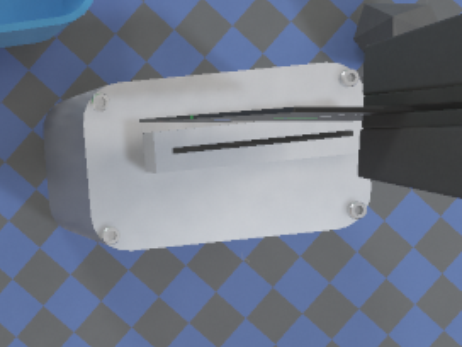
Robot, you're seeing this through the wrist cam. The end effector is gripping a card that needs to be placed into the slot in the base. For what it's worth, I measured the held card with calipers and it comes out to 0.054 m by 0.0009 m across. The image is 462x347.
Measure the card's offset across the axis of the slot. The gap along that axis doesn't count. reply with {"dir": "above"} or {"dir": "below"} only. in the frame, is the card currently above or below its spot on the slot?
{"dir": "above"}
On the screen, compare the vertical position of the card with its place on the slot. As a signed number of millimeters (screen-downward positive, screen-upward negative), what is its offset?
-7 mm
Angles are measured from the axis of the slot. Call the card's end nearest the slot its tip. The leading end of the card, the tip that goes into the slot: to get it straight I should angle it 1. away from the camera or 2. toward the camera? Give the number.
2
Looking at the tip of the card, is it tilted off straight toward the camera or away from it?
Away
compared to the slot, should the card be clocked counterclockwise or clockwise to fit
counterclockwise
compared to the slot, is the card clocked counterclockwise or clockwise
clockwise
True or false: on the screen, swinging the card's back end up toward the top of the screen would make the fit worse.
False
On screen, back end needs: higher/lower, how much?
Higher, 2°
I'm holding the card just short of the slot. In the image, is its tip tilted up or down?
Up
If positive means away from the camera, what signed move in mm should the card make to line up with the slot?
+13 mm
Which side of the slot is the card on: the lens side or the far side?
the lens side
